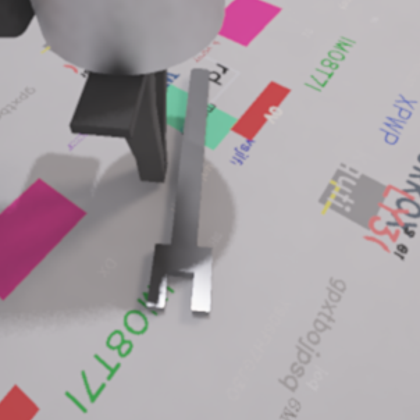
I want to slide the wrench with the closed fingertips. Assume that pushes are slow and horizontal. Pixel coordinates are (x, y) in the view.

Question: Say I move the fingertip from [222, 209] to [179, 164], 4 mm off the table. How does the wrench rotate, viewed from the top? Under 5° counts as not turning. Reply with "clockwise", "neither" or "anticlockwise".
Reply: neither
